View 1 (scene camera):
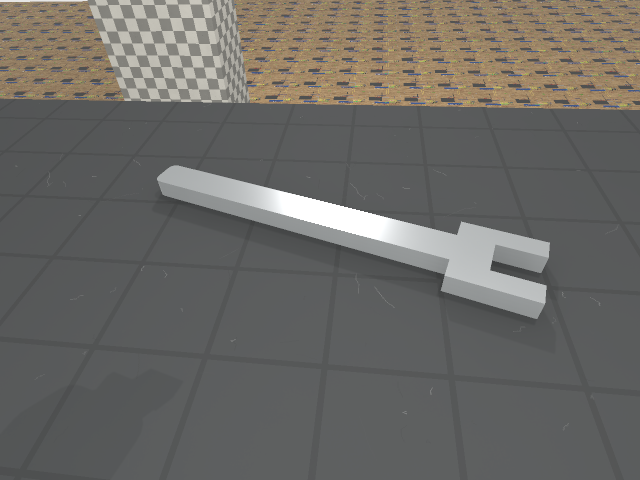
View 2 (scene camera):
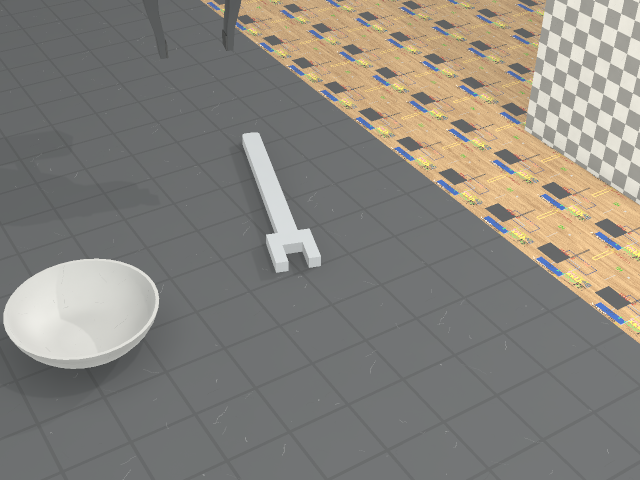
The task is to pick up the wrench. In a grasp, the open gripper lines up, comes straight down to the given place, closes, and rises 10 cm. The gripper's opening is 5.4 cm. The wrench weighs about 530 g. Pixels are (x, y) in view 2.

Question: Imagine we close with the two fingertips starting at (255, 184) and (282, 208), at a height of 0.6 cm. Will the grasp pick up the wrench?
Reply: No
